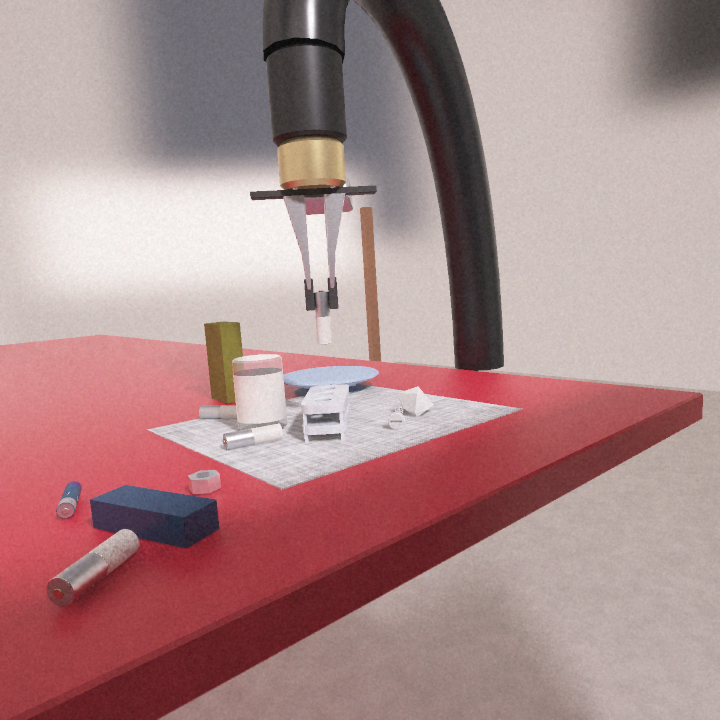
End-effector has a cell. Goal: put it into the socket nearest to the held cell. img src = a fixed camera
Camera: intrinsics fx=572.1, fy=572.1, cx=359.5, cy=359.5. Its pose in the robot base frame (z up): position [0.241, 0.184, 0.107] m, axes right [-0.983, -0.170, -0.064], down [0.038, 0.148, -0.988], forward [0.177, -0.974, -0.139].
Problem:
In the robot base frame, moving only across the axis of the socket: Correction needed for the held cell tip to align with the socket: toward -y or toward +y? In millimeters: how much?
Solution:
Unclear from this view: probably between 10.0 mm -y and 4.0 mm +y. I'd look again from closer, or from another side.
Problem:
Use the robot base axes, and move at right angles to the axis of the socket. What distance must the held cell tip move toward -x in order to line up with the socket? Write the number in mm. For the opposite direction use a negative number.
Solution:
0.0
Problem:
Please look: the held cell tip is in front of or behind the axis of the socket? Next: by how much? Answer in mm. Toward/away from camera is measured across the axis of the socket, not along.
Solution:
Hard to tell from this view: probably between 8.0 mm in front and 14.0 mm behind. A closer look or another angle would help.
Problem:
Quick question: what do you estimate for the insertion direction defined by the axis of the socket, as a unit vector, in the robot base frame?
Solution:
[0.00, 0.00, -1.00]
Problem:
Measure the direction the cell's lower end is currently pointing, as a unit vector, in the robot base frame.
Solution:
[0.00, 0.00, -1.00]
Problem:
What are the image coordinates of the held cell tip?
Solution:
(324, 343)
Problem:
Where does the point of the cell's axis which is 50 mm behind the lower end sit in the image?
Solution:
(321, 291)
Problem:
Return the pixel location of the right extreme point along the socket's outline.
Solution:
(335, 387)
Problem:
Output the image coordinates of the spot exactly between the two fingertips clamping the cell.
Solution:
(322, 309)
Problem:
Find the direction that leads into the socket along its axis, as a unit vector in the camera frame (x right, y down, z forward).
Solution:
[0.06, 0.99, 0.14]
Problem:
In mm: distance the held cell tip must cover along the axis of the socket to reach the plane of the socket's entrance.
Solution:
43.9 mm
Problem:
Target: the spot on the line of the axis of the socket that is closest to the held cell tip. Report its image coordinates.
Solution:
(324, 343)
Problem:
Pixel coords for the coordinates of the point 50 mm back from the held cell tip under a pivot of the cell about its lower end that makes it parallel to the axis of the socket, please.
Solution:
(320, 291)
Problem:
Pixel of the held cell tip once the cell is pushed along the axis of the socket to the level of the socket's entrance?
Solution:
(327, 388)
